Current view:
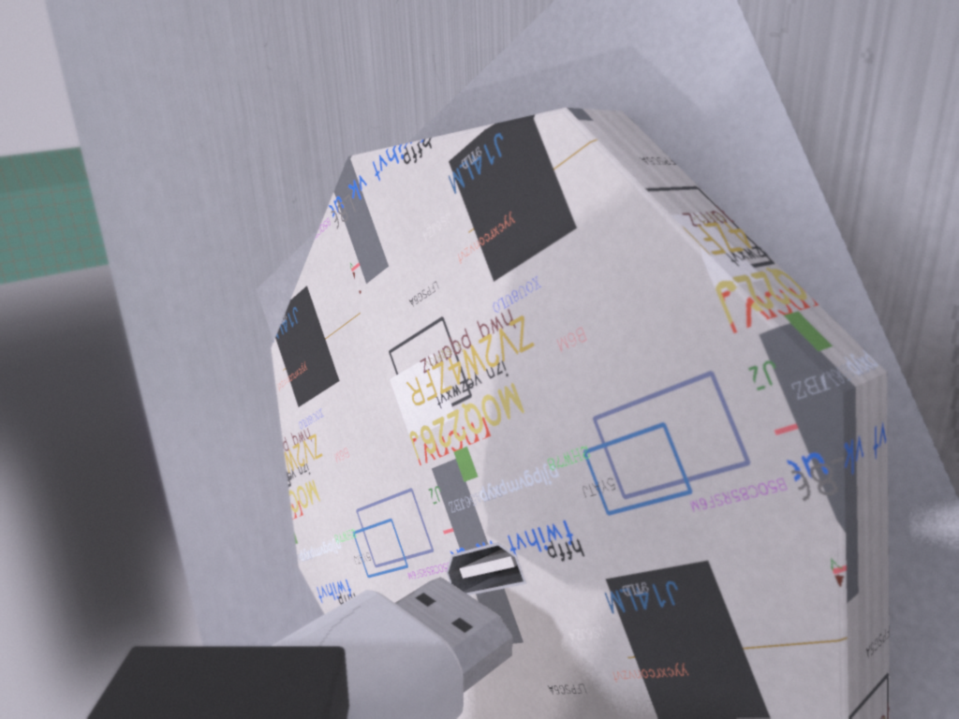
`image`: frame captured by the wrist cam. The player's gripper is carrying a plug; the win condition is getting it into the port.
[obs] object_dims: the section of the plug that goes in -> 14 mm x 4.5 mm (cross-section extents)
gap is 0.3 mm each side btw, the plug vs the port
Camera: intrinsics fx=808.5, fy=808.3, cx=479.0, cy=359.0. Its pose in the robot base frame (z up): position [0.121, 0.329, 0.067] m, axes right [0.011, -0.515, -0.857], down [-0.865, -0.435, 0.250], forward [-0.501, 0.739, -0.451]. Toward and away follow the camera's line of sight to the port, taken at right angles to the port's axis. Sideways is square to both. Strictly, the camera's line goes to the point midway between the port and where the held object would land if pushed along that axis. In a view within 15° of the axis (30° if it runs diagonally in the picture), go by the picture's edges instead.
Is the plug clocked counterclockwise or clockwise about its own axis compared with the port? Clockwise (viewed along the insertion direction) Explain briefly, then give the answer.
Across its leading end, its midline runs from (431, 583) to (514, 638)
Matched to the port, that would run from (439, 614) to (505, 604)
So it's rolled about 36° clockwise
=> clockwise
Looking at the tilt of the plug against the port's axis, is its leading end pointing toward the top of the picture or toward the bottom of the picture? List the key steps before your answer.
Leading end at (470, 609)
10 mm back along its center line: (406, 653)
If it were straight, that would be at (404, 643)
The difference has a component of 9.6 px toward the bottom of the picture
At about 9.41 px/mm, that's 9.6 / 9.41 = 1.0 mm
Its tail end leans asin(1.0 / 10) = 6° that way, so its leading end points toward the top of the picture
=> up
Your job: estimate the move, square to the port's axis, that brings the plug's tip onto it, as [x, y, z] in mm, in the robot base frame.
[-2.5, 6.7, 1.9]
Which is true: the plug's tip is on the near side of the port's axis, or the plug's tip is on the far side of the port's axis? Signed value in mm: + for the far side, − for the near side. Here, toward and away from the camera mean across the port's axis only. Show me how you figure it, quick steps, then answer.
Leading end at (470, 609), port at (481, 569)
Gap along the axis ≈ 9.0 mm
Pushed straight in, it lands at (522, 582)
Its miss has a component of 31.3 px to the near side
Scale that way ≈ 4.86 px/mm
Offset = 31.3 / 4.86 = 6.4 mm
=> -6.4
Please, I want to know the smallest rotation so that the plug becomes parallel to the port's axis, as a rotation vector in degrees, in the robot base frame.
[-2, 7, 2]
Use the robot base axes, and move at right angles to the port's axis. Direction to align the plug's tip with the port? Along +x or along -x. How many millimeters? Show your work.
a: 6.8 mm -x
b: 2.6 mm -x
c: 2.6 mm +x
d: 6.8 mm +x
Move toward the bottom of the picture ≈ -3.7 mm, along [-0.62, -0.78, -0.04]
Move to the far side ≈ 6.4 mm, along [-0.76, 0.59, 0.27]
x: -3.7 × -0.62 + 6.4 × -0.76 = -2.6 mm
=> b
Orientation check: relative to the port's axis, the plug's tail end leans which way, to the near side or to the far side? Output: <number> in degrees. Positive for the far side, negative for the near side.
4
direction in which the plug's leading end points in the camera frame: [0.71, -0.29, 0.65]
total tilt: 7 degrees
